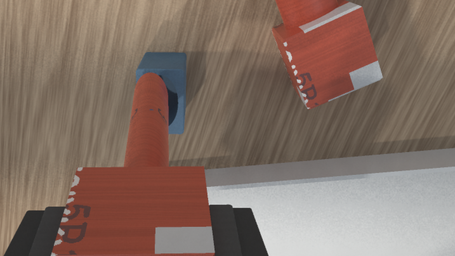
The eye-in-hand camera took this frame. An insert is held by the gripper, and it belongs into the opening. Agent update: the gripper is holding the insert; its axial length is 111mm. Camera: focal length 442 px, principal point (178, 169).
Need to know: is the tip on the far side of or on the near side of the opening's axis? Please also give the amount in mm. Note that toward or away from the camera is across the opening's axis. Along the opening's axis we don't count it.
3.2 mm to the near side
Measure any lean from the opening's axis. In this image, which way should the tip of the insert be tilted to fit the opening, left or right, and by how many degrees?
Right, 6 degrees
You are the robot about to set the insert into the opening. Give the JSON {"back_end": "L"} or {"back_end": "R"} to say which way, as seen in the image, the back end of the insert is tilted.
{"back_end": "R"}
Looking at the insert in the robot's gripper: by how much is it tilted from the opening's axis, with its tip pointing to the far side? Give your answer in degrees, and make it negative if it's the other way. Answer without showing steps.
-6
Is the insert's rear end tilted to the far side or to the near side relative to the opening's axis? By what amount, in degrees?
6° to the far side
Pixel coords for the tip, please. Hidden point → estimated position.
(151, 98)
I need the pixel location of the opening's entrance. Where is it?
(160, 102)
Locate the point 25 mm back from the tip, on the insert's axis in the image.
(149, 126)
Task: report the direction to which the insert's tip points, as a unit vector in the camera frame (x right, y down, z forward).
[-0.02, -0.56, 0.83]
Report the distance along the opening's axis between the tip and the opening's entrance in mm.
6.9 mm
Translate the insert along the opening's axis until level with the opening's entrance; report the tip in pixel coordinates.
(152, 93)
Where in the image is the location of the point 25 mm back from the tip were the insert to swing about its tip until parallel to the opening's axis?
(144, 118)
